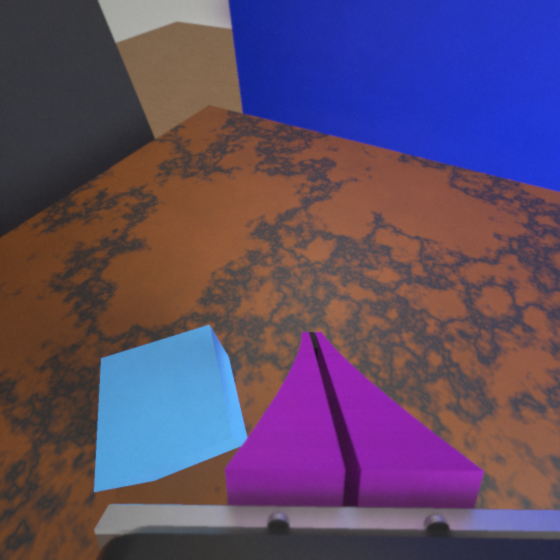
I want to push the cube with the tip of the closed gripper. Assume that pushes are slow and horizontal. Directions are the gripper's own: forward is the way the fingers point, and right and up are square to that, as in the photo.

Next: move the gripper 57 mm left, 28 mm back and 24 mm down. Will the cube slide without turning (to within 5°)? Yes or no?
No
